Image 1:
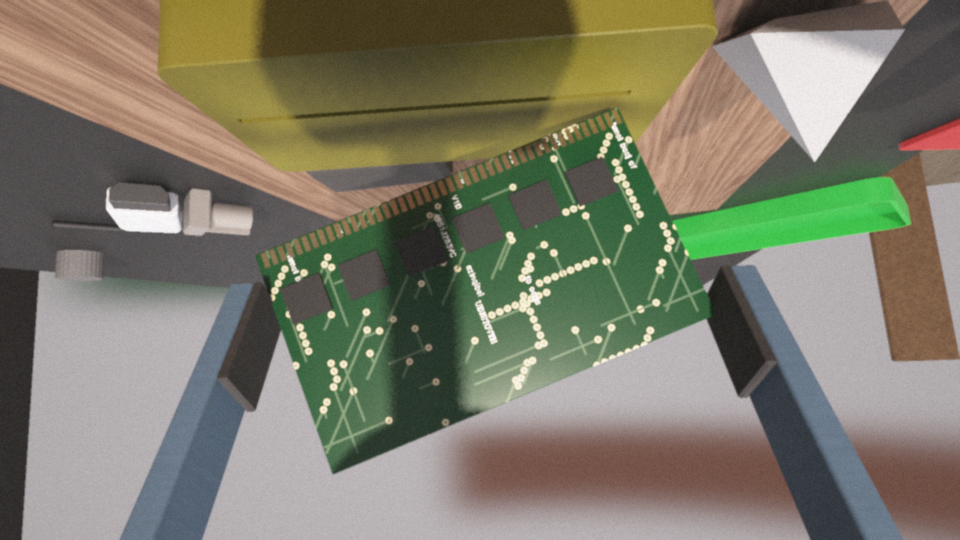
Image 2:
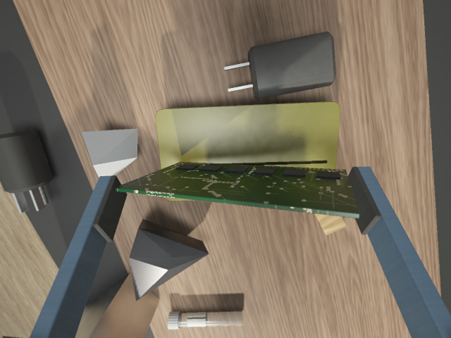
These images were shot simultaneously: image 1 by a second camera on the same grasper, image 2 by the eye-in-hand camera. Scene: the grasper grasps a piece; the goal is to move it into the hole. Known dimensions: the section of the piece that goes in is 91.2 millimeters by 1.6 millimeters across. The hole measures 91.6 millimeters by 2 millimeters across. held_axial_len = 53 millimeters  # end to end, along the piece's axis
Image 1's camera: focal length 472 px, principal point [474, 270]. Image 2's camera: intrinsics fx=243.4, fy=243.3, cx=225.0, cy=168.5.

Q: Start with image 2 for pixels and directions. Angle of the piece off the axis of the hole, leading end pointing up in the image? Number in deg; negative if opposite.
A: 0
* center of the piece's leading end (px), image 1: [437, 181]
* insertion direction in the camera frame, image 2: [0.05, -0.25, 0.97]
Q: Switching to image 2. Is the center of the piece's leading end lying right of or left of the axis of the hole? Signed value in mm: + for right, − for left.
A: -0.1
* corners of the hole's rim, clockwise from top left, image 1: [245, 118], [622, 91], [620, 95], [249, 122]
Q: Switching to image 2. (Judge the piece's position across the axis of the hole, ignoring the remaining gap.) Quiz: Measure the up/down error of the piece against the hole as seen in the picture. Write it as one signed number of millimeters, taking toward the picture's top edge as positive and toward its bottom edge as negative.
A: +2.8 mm
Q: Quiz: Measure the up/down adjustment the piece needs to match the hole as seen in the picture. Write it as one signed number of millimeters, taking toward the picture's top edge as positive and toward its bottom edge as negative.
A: -2.8 mm
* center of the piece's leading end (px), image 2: [252, 166]
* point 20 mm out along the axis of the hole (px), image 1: [436, 189]
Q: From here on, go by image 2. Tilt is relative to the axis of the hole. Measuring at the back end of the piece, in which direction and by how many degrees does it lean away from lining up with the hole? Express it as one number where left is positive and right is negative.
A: +19°
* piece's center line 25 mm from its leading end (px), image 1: [478, 279]
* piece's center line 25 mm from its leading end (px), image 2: [238, 178]
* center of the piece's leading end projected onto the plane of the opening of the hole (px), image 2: [251, 159]
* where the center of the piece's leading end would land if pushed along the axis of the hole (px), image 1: [434, 112]
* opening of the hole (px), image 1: [432, 107]
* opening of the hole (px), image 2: [251, 164]
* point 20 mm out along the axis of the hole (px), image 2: [253, 172]
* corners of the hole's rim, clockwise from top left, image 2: [180, 164], [324, 160], [323, 163], [181, 167]
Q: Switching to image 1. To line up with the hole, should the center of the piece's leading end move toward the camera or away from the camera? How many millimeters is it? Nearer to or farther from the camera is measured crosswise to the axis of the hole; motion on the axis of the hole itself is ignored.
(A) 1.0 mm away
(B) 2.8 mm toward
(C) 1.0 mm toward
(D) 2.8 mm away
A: B
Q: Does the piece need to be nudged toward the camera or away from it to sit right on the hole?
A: Toward it
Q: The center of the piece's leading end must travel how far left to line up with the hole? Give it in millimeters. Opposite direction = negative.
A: 0.3
